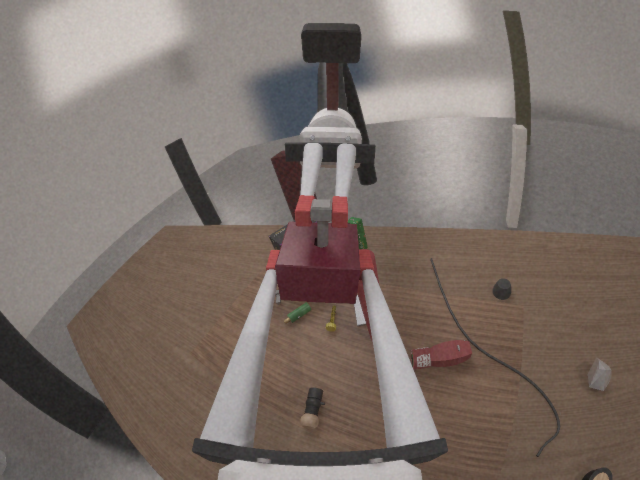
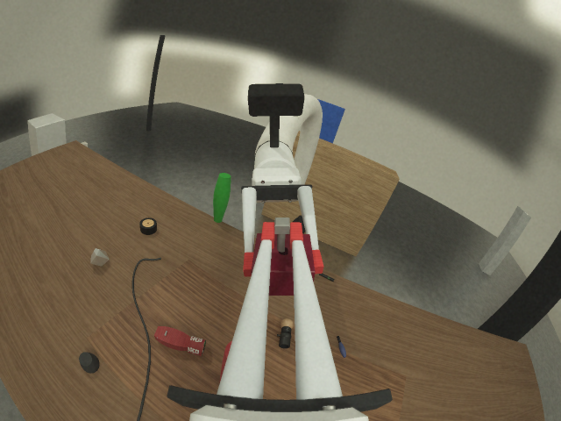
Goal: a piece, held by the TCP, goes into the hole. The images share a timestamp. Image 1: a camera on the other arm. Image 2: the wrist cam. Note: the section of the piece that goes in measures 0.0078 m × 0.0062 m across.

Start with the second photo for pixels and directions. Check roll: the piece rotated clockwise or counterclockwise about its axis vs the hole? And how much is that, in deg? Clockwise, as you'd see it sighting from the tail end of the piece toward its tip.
Hard to tell from this view: somewhere between 12.0° clockwise and 18.0° counterclockwise. I'd look again from closer, or from another side.
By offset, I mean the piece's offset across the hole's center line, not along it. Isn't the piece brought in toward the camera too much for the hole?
No
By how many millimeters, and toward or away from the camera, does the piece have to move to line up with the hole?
2 mm toward the camera.
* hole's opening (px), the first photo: [319, 241]
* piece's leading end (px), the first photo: [321, 243]
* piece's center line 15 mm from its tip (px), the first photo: [321, 222]
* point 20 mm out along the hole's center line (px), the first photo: [318, 213]
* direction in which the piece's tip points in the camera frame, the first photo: [0.00, 0.81, 0.59]
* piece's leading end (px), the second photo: [281, 249]
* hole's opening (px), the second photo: [284, 251]
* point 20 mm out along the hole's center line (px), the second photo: [284, 230]
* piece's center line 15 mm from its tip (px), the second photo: [282, 234]
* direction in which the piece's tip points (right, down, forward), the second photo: [-0.01, 0.85, 0.53]
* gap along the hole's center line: 0 mm
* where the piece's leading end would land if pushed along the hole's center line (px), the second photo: [281, 249]
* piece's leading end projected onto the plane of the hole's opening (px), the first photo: [321, 243]
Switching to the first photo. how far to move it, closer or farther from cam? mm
farther, 2 mm
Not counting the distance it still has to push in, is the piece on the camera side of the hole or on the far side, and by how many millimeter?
On the camera side, 2 mm.
